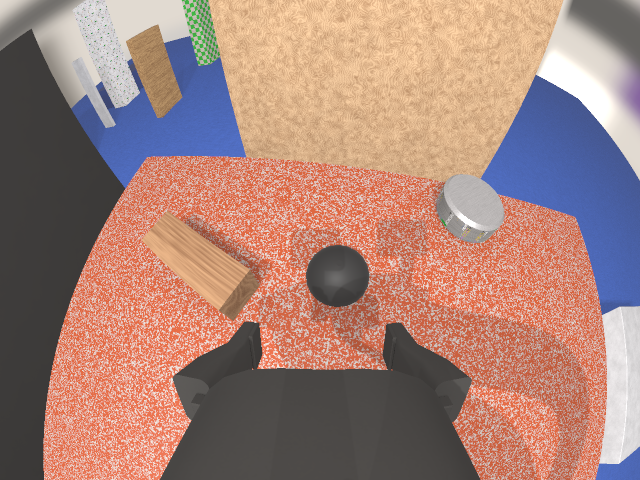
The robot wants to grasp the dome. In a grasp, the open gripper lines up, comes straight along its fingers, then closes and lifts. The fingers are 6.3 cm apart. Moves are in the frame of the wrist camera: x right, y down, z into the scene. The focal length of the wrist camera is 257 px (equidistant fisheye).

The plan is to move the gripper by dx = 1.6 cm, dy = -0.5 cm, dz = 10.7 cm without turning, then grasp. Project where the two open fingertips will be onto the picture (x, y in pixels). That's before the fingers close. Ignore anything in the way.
(304, 290) and (373, 290)

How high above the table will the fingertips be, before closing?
1.3 cm

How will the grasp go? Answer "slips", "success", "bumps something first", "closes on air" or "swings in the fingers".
slips
